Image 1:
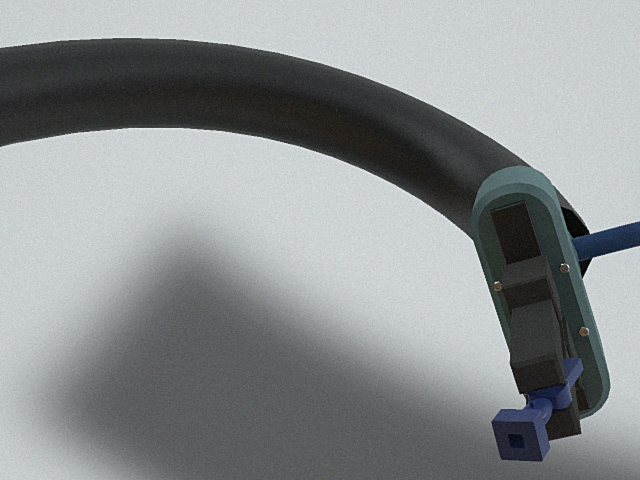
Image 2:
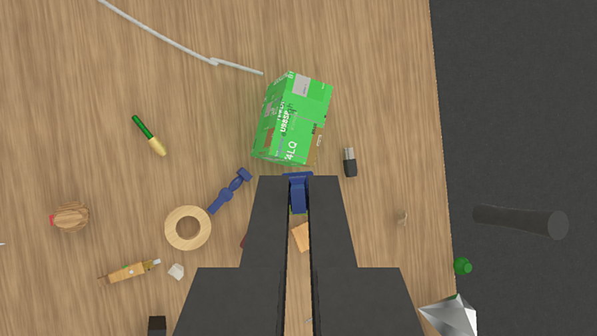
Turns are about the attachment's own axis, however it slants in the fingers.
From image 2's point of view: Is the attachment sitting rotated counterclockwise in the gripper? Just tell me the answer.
Yes
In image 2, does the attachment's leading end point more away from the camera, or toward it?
Away
